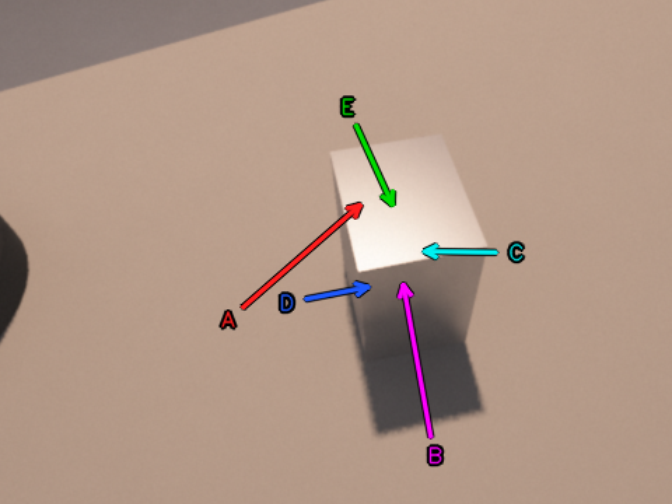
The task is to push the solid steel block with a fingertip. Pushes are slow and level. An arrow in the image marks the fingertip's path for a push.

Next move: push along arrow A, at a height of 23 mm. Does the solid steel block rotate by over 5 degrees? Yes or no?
Yes
